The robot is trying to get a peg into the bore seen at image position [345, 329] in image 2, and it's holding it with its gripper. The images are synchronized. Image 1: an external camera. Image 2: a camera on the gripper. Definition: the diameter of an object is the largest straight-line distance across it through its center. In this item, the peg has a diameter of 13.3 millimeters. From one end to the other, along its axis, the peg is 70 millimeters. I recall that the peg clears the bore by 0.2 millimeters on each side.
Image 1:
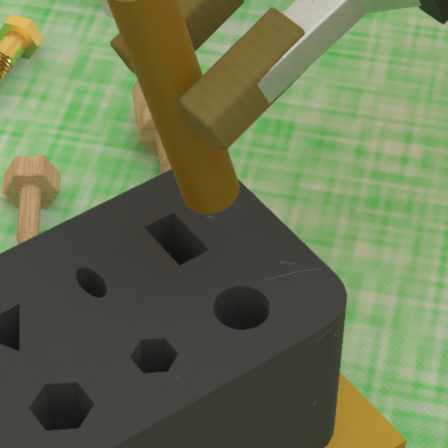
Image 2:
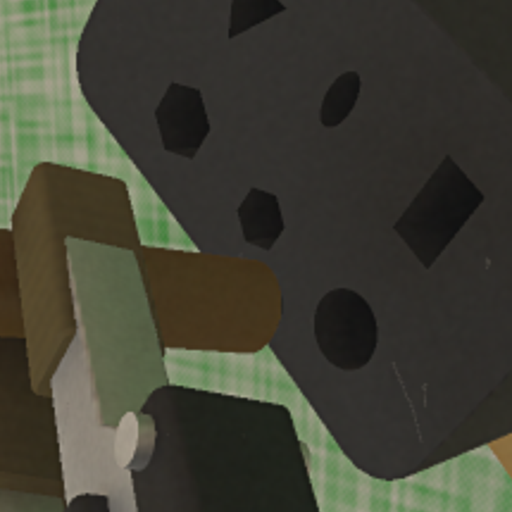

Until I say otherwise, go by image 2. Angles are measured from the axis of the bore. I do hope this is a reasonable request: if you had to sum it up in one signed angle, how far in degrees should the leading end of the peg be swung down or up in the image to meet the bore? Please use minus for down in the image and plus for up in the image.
+13°
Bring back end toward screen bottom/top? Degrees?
Toward screen bottom, 13°
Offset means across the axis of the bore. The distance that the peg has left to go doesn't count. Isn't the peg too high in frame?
Yes
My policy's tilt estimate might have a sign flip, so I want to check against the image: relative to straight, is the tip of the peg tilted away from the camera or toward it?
The tip is tilted toward the camera.
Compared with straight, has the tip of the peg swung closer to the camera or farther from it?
closer
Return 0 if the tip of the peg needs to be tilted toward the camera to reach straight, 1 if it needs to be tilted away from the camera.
1
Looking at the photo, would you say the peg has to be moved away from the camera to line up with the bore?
Yes
